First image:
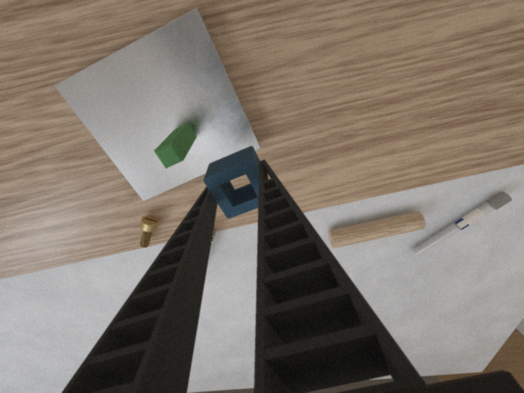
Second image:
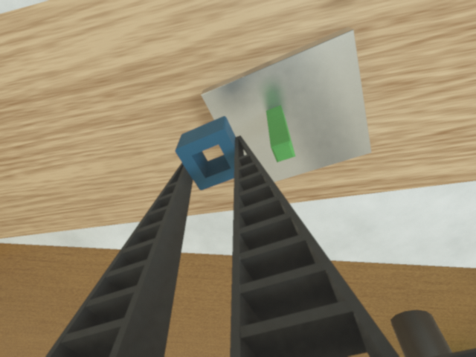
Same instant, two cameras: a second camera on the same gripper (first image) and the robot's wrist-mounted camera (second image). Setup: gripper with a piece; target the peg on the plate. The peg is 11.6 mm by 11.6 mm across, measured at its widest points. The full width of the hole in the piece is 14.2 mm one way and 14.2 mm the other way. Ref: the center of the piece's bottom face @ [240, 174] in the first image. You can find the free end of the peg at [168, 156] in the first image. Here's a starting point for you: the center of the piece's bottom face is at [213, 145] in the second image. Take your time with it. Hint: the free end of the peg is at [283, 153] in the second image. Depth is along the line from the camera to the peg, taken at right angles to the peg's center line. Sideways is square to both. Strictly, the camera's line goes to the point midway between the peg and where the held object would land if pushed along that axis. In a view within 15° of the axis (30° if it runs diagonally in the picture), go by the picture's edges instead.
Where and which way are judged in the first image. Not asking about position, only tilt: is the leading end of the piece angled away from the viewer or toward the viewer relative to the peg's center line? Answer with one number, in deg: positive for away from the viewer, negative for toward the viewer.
-6

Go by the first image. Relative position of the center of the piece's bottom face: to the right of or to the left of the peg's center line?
right

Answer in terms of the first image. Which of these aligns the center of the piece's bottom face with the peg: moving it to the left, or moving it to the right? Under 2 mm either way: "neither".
left

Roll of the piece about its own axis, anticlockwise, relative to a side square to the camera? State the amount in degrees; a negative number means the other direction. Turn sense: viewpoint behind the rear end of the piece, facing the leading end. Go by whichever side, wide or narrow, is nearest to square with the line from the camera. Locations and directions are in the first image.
31
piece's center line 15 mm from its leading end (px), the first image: [239, 188]
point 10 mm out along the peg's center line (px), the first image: [163, 162]
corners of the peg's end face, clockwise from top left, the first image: [156, 152], [170, 145], [180, 160], [165, 166]
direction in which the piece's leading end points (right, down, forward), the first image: [-0.02, -0.54, 0.84]
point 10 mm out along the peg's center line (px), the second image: [285, 162]
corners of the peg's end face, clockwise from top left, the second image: [273, 149], [288, 144], [293, 156], [278, 161]
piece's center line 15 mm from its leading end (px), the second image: [211, 159]
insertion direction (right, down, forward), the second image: [0.03, -0.60, 0.80]
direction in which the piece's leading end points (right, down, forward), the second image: [-0.02, -0.54, 0.84]
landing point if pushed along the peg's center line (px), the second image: [215, 138]
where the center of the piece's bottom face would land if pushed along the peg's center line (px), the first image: [240, 169]
